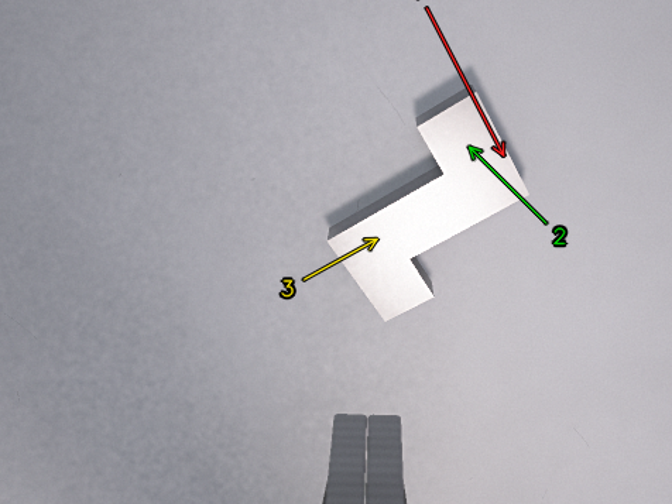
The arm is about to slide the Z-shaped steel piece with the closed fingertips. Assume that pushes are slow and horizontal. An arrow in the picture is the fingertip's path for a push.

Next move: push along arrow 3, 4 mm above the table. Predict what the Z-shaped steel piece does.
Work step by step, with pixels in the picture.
The push goes from (303, 279) to (377, 239).
In the picture, it goes mostly right.
The center of mass is at (425, 211).
The push's line passes through the center of mass.
Pushing right, through the center of mass, slides it with almost no turn.
Answer: It slides along with almost no turn.
